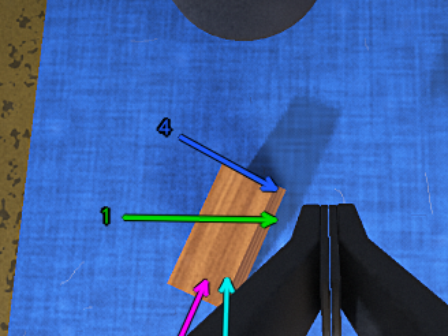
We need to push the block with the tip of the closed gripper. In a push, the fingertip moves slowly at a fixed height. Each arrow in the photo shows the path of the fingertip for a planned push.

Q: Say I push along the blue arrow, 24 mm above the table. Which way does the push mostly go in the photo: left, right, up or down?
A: right

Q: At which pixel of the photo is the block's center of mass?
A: (234, 230)

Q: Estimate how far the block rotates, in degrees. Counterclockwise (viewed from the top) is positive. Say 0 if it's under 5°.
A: -64
